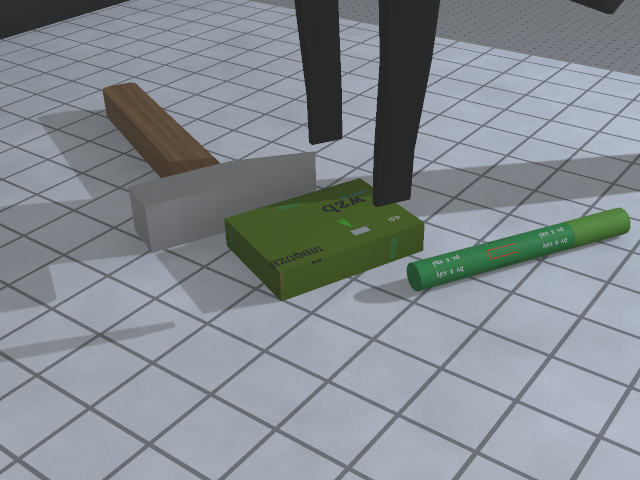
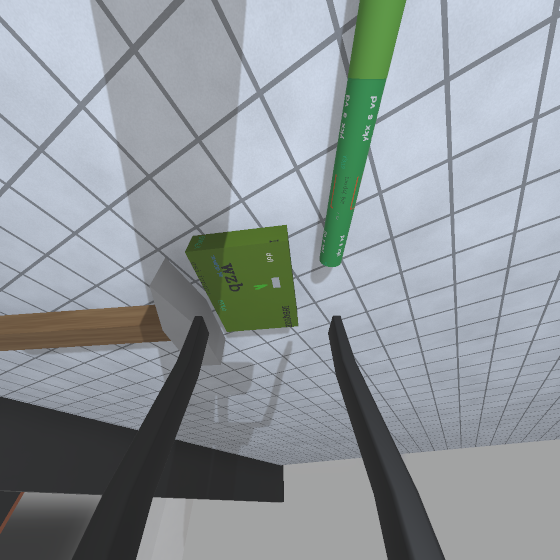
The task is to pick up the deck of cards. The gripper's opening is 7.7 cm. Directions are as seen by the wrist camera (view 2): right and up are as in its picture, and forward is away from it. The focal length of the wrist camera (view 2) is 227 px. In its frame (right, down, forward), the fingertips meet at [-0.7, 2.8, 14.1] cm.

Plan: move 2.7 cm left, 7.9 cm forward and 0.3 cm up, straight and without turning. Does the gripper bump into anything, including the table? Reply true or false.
true

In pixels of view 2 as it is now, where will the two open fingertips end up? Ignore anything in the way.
[205, 306] and [284, 306]

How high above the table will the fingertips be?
-0.3 cm

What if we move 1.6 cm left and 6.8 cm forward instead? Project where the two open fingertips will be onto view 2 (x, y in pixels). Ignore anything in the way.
[212, 310] and [296, 310]

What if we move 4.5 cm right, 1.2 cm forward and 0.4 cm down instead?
[278, 328] and [392, 328]
